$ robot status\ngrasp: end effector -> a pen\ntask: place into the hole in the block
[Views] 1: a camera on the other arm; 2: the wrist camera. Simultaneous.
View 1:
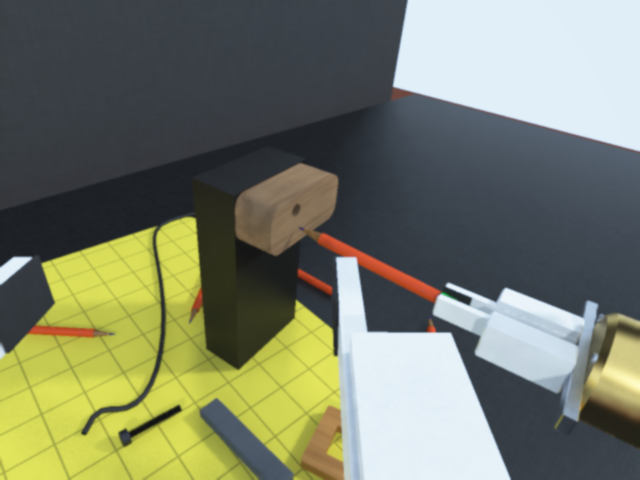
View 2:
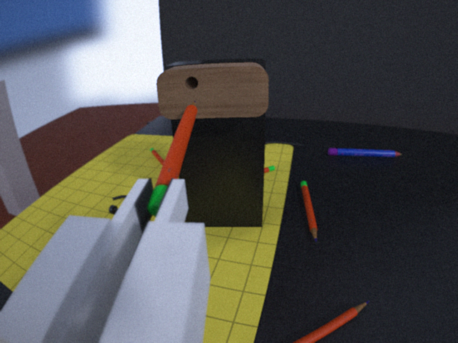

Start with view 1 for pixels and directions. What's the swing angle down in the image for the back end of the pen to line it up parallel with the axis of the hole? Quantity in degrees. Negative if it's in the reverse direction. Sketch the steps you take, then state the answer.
Leading end at (298, 227)
50 mm back along its center line: (363, 260)
If it were straight, that would be at (363, 255)
The difference has a component of 5.0 px down in the image
At about 1.59 px/mm, that's 5.0 / 1.59 = 3.1 mm
Its back end leans asin(3.1 / 50) = 4° that way, so its leading end points up in the image
Answer: -4

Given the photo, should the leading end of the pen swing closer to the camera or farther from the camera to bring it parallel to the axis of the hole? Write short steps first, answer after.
If it were straight, the pen would be seen about 62° from end-on
It's seen about 67° from end-on
Its back end leans 67 - 62 = 5° farther from the camera, so its leading end points closer to the camera
Answer: Farther

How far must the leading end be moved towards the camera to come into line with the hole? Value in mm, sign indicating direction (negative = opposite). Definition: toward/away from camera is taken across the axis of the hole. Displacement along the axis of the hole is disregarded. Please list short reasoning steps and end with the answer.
View 1: leading end at (298, 227), hole at (296, 210)
View 2: leading end at (194, 101), hole at (191, 83)
Let g be the gap along the axis, d the offset away from view 1's camera, and s the offset downward in view 1
s ≈ 9.7 mm
In view 1 it looks 5.9 mm out along the axis: 0.87 g + 0.49 d - 0.01 s = 5.9
In view 2 it looks 11.2 mm across the axis (down is positive): 0.96 d + 0.28 s = 11.2
Solving: g = 1.9 mm, d = 8.8 mm
Answer: 8.8

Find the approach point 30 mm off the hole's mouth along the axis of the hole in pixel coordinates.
(334, 226)

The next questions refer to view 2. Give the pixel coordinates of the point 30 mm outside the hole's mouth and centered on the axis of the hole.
(182, 91)

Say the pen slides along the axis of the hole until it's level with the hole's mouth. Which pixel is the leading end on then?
(195, 100)

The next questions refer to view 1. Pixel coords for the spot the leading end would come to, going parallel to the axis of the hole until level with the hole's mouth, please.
(296, 226)

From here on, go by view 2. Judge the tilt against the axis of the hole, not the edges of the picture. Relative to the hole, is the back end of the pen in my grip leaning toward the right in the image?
Yes

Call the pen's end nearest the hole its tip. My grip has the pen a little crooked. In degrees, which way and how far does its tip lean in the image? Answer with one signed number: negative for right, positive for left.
2°

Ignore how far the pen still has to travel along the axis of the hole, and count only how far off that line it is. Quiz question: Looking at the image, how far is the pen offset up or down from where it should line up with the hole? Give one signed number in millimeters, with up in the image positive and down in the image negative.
-13.0 mm
